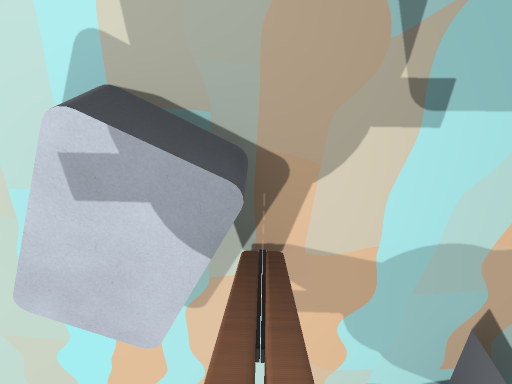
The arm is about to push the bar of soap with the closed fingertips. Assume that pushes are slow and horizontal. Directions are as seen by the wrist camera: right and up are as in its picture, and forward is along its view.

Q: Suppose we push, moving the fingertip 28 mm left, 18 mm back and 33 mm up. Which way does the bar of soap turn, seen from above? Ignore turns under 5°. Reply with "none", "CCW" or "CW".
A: CCW

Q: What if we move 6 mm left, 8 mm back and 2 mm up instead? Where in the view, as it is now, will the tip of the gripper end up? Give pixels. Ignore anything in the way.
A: (245, 256)
